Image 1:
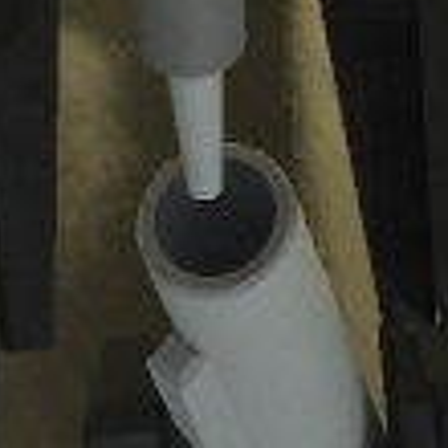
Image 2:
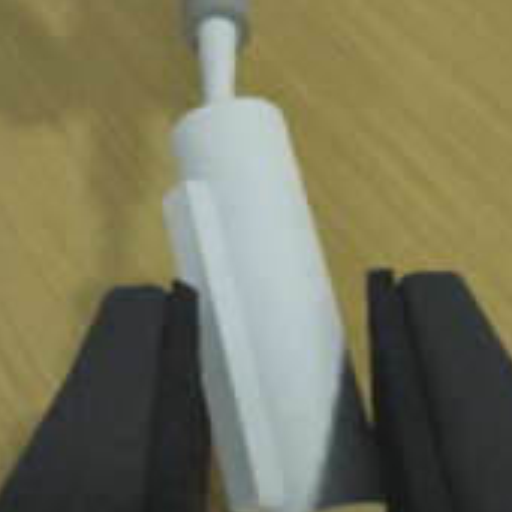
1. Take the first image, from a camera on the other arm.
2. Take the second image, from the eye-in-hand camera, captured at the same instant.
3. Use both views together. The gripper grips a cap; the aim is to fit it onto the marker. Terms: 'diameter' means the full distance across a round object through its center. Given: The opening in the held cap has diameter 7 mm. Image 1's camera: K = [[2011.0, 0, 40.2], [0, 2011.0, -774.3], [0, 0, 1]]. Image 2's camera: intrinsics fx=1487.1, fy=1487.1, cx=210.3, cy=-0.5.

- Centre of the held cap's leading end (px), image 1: (214, 215)
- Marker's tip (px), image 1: (204, 186)
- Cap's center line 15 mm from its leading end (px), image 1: (274, 359)
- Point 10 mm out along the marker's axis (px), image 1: (216, 322)
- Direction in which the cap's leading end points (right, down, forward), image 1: [-0.28, -0.82, -0.50]
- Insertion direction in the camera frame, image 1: [-0.10, -0.94, -0.33]
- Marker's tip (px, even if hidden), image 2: (218, 122)
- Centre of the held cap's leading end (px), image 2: (224, 128)
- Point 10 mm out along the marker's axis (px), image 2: (220, 222)
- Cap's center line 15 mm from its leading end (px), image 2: (269, 304)
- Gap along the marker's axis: 0.1 cm
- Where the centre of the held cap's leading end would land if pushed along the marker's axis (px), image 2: (223, 115)
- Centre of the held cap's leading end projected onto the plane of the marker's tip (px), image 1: (213, 196)
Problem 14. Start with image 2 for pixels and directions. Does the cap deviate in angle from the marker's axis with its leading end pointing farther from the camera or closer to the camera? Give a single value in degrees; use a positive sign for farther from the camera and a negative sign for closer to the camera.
-11.7
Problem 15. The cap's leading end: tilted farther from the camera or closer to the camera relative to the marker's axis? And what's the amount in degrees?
11.7 degrees closer
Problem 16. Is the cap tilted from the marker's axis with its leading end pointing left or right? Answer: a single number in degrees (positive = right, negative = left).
-11.3
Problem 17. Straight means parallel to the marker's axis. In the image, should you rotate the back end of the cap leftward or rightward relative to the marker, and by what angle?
Leftward, 11.3°
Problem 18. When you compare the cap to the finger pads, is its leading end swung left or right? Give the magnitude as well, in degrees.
10.8 degrees left
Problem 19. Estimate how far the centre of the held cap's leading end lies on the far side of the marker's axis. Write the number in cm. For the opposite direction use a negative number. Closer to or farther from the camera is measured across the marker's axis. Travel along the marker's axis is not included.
-0.1
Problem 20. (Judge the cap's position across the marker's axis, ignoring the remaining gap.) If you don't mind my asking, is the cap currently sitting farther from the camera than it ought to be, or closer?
closer
